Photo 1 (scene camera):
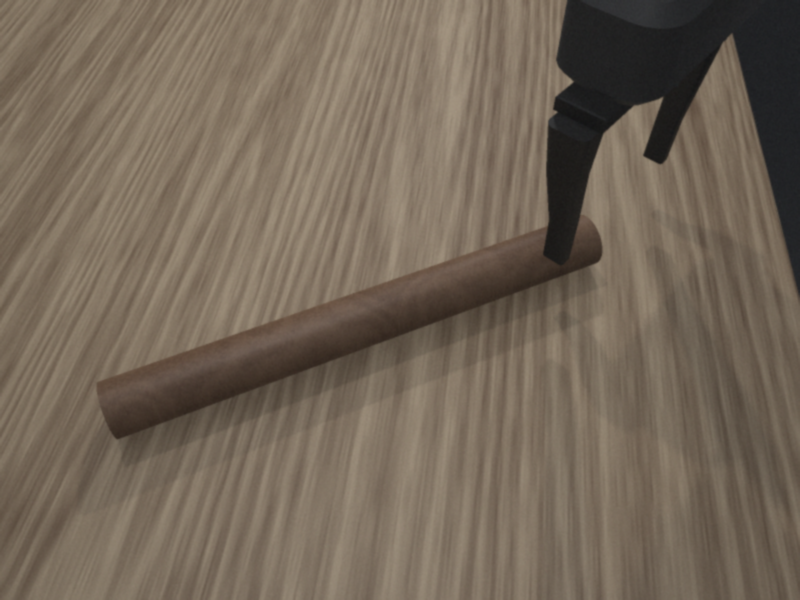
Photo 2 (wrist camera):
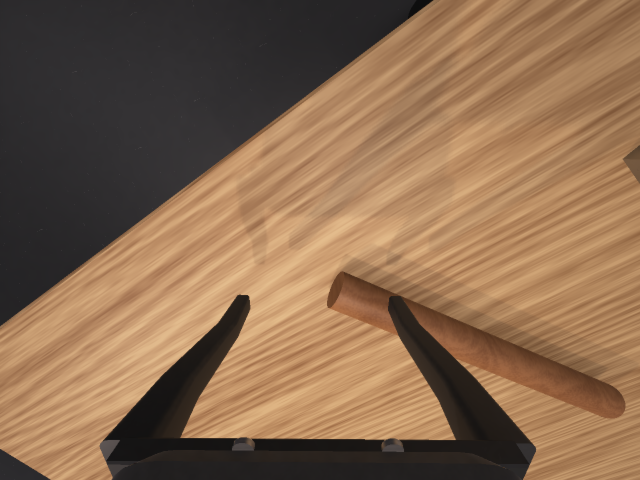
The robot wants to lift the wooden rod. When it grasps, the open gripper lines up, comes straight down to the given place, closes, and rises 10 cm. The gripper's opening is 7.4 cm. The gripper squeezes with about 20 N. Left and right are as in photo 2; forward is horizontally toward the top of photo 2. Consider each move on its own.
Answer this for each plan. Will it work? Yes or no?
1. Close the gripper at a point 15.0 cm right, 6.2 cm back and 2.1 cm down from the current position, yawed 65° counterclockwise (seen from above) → Yes
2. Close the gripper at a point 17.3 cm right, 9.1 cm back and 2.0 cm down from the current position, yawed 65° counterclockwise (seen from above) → Yes
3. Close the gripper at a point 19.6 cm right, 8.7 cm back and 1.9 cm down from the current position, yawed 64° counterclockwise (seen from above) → Yes
